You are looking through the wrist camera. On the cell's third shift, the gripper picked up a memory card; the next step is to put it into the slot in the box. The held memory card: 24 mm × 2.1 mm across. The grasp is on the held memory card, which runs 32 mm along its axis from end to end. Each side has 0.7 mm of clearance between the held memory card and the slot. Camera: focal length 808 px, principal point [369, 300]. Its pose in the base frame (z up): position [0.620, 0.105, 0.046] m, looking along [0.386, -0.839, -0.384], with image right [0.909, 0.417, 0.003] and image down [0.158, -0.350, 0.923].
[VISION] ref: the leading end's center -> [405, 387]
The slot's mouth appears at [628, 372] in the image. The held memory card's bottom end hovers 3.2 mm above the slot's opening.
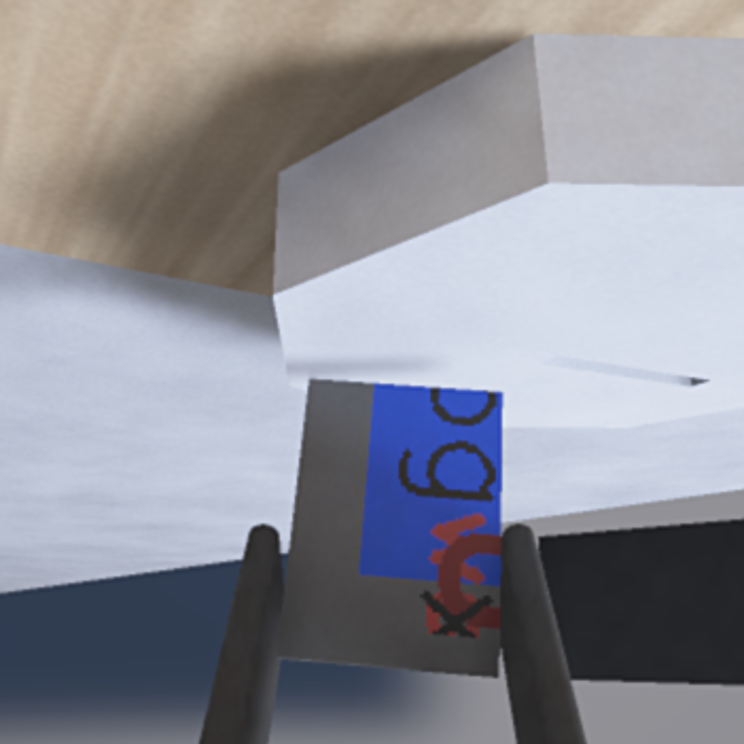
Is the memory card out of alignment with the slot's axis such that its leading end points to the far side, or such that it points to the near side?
Far side
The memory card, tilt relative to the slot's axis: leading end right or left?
Right
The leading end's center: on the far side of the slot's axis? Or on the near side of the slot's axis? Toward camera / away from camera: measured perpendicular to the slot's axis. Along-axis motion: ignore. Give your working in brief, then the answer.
Leading end at [405, 387], slot at [628, 372]
Gap along the axis ≈ 3.2 mm
Pushed straight in, it lands at [404, 362]
Its miss has a component of 23.3 px to the near side
Scale that way ≈ 2.35 px/mm
Offset = 23.3 / 2.35 = 9.9 mm
So: Near side
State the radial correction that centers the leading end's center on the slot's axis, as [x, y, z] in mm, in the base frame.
[28.7, 8.4, 0.0]
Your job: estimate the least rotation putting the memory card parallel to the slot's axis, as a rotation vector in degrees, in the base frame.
[-1, 5, 0]
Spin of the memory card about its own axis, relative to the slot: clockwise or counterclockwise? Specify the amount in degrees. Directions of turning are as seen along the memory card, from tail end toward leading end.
26 deg counterclockwise
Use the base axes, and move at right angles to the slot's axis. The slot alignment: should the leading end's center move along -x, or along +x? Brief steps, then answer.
Move right ≈ 28.2 mm, along [0.81, 0.58, 0.00]
Move to the far side ≈ 9.9 mm, along [0.58, -0.81, 0.00]
x: 28.2 × 0.81 + 9.9 × 0.58 = 28.6 mm
So: +x
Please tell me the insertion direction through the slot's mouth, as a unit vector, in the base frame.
[0.00, 0.00, -1.00]
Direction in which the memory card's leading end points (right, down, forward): [0.08, -0.91, 0.41]
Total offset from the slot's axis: 29.9 mm
